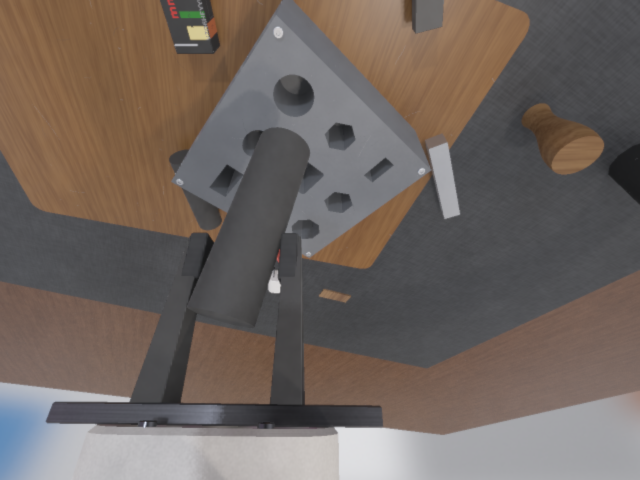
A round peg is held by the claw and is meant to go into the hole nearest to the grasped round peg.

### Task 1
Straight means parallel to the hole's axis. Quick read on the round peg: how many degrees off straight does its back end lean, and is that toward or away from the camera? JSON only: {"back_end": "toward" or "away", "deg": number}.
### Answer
{"back_end": "away", "deg": 19.0}
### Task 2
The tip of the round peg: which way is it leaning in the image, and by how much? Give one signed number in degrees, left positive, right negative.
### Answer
-8.5°
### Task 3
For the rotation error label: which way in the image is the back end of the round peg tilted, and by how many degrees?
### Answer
Left, 8.5°
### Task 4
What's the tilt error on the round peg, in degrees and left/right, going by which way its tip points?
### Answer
8.5° right
